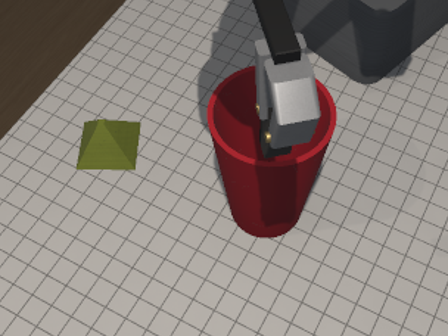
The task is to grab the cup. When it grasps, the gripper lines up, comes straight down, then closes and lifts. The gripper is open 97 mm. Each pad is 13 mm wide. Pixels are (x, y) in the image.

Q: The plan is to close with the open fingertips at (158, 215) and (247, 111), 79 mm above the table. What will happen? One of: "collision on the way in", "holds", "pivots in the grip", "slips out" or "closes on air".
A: collision on the way in
